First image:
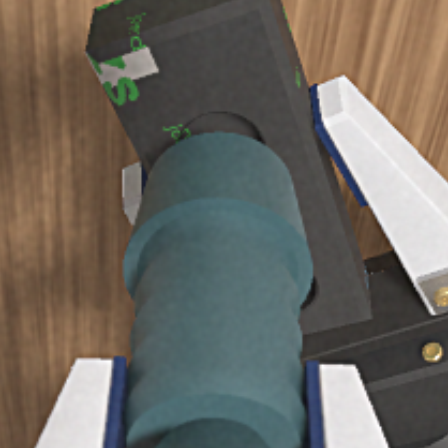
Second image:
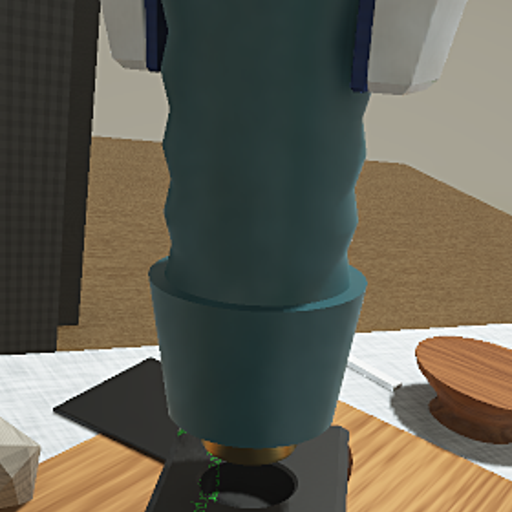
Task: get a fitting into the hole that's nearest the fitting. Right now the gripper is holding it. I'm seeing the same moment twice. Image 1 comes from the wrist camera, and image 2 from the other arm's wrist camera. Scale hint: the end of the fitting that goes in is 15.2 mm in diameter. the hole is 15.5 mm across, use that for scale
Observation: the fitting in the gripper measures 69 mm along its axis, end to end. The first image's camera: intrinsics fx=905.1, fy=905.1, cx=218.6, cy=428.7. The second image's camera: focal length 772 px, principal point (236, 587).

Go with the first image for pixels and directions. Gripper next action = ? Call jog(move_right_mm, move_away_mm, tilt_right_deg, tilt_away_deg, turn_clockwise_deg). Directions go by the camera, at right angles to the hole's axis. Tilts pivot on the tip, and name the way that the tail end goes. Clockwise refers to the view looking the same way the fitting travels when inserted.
jog(0.0, 0.0, 0, 0, 0)
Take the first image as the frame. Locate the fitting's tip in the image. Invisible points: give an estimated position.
(220, 176)
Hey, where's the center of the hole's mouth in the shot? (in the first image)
(220, 152)
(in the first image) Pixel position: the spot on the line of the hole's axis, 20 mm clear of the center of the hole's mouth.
(218, 225)
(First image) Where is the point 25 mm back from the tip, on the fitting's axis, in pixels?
(217, 273)
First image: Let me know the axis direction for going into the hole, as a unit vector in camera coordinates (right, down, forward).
[0.02, -0.79, 0.61]
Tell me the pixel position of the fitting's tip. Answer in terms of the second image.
(249, 442)
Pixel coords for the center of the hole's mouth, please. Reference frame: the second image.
(247, 480)
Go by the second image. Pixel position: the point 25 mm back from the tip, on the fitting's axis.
(257, 277)
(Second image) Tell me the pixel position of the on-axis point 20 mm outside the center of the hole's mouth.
(252, 361)
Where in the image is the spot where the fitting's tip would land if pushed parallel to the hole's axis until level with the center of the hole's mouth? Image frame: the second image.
(247, 480)
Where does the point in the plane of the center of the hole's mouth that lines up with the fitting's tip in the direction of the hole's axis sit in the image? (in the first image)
(220, 152)
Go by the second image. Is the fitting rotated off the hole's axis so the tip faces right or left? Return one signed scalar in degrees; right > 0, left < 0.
0
